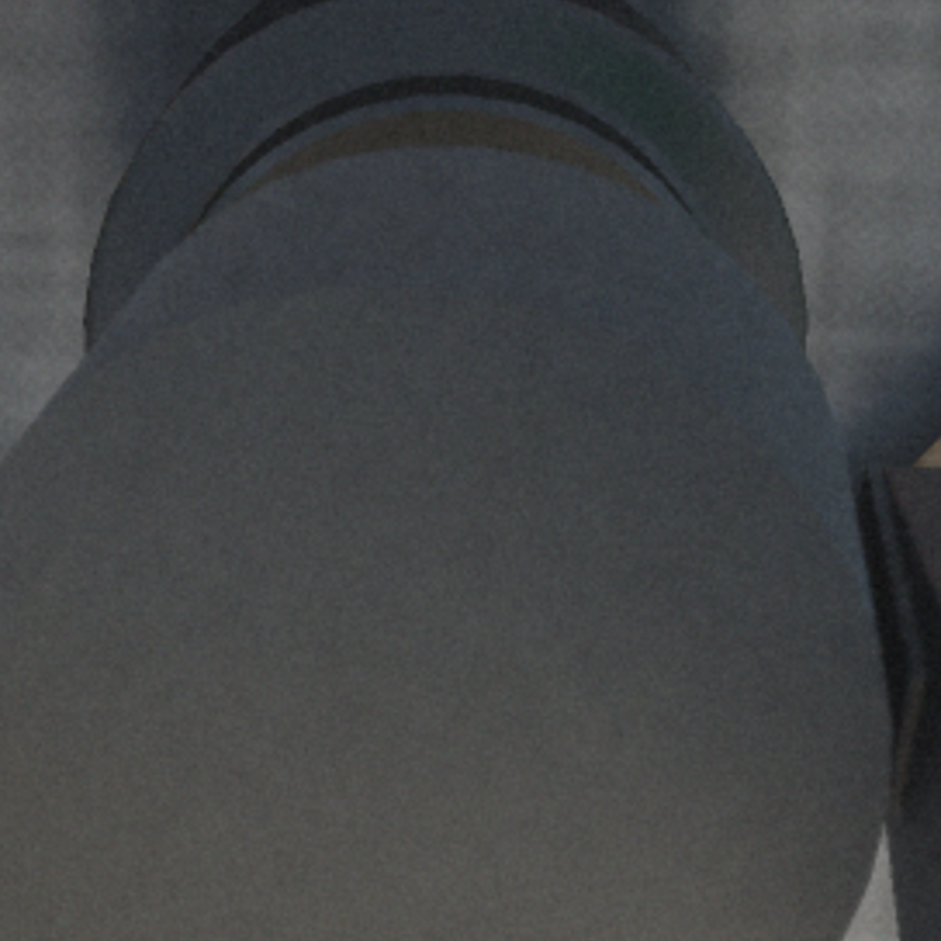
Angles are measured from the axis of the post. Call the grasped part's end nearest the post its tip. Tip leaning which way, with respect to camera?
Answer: Toward the camera.
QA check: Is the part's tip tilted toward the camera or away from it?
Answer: The tip is tilted 3.1° toward the camera.
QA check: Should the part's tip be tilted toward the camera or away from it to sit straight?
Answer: The tip should be tilted 3.1° away from the camera.
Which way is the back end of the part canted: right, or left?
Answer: It's canted left.
